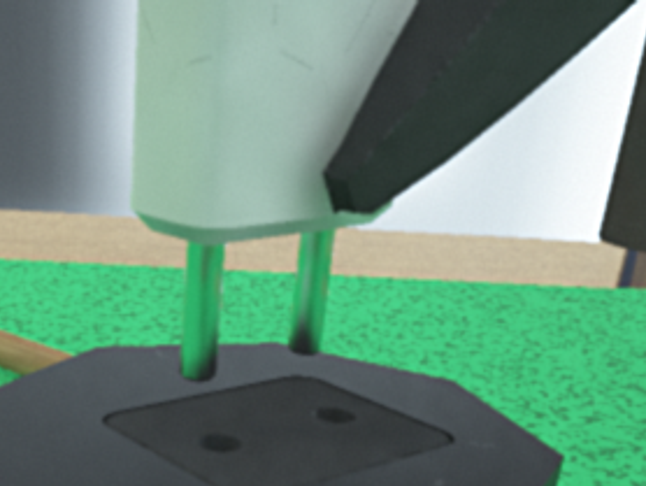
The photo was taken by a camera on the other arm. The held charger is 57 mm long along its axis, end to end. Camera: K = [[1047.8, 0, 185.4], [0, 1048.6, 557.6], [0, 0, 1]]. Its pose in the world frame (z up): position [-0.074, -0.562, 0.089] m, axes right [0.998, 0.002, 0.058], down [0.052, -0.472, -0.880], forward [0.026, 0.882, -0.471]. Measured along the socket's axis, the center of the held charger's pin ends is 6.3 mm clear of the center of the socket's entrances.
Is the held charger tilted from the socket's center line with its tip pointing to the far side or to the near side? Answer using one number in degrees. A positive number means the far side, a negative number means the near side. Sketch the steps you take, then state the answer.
If it were straight, the held charger would be seen about 73° from end-on
It's seen about 73° from end-on
Its back end leans 73 - 73 = 0°
=> 0

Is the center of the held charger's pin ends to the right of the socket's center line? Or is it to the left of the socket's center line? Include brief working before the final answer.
Tip at (253, 363), socket at (279, 428)
Gap along the axis ≈ 6.3 mm
Pushed straight in, it lands at (248, 412)
Its miss has a component of 31.7 px left
Scale that way ≈ 8.02 px/mm
Offset = 31.7 / 8.02 = 4.0 mm
=> Left

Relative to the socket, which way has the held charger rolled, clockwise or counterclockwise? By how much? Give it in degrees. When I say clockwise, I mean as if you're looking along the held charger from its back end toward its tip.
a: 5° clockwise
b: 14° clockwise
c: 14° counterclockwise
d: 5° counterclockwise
d

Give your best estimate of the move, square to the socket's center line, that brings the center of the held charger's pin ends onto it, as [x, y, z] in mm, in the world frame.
[3.5, -5.1, 0.0]

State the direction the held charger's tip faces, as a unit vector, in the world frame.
[0.00, 0.00, -1.00]

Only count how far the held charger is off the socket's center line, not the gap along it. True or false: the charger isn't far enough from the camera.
False

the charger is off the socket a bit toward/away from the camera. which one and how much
away, 4.8 mm

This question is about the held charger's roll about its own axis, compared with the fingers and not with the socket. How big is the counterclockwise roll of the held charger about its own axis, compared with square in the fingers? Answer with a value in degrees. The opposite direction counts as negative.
-10
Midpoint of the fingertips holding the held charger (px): (260, 182)
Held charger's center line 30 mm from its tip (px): (277, 101)
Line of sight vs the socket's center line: 69°
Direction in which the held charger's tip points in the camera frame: [-0.06, 0.88, 0.47]
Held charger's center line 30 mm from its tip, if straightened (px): (277, 101)
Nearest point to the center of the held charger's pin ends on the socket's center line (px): (284, 378)
